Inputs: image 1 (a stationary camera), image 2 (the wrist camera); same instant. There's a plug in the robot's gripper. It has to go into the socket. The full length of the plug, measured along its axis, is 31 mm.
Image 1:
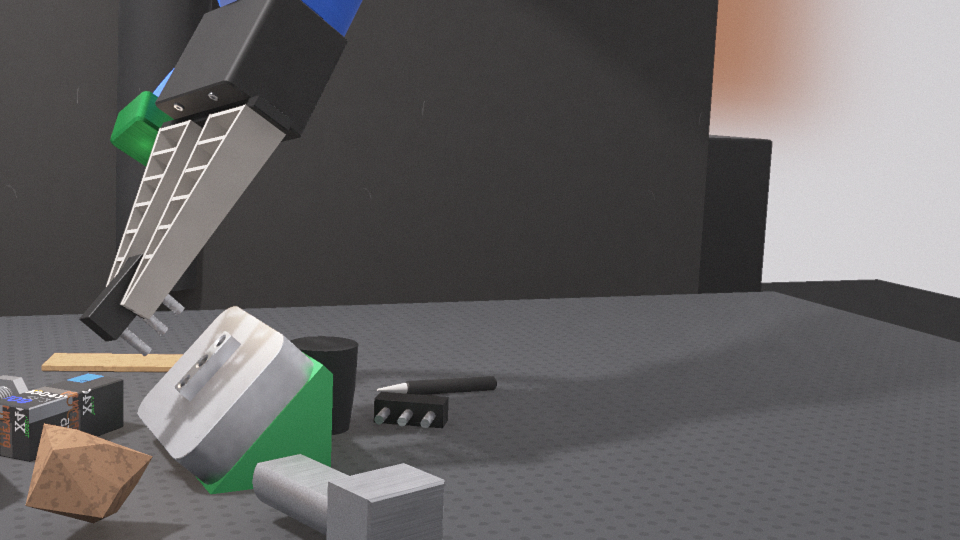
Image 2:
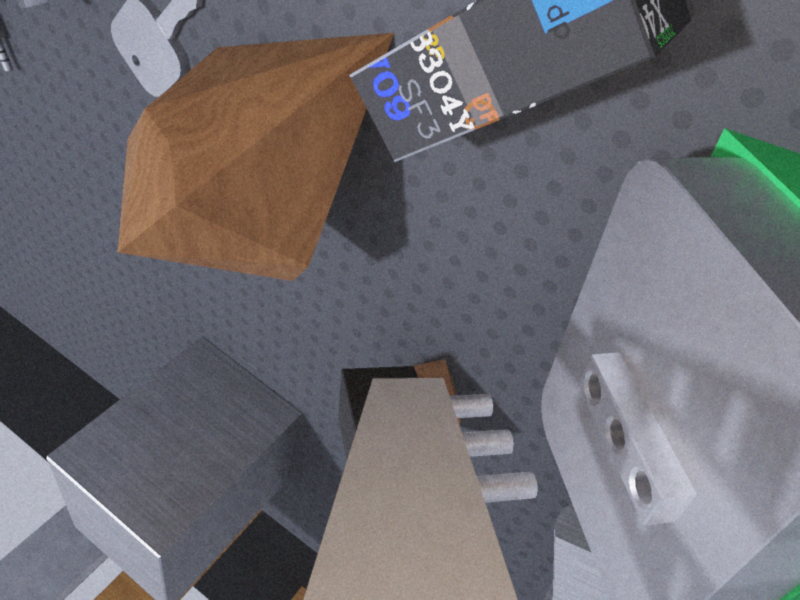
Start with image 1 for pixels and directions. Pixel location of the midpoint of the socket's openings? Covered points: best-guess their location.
(202, 360)

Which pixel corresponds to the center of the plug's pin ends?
(164, 331)

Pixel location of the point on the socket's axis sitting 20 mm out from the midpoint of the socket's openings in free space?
(170, 333)

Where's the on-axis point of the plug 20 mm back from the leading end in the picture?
(130, 302)

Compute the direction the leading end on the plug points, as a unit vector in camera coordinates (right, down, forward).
[0.64, 0.66, 0.39]

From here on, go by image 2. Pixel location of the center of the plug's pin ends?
(508, 441)

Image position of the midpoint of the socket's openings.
(614, 434)

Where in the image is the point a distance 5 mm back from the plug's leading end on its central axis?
(484, 443)

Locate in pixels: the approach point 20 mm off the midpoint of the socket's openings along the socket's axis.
(522, 444)

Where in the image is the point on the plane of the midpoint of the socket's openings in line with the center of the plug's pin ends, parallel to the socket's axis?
(612, 430)

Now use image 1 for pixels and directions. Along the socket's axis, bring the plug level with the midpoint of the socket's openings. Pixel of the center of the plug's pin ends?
(200, 362)

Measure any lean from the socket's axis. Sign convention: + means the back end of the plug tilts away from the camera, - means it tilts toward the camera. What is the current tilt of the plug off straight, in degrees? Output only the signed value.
+3.6

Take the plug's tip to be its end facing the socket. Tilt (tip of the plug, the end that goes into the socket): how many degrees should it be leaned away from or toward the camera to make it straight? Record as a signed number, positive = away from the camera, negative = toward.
3.6°

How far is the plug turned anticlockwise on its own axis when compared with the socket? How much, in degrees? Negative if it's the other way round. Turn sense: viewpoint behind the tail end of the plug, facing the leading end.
16.4

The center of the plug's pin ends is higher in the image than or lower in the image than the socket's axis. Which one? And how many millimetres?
1 mm lower
